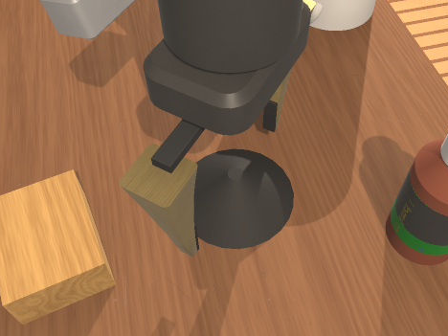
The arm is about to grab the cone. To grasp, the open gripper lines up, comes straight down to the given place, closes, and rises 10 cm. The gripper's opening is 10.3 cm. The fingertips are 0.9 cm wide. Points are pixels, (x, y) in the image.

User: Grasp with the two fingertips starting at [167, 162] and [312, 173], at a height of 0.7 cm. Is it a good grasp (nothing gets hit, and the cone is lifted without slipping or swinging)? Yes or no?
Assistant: No
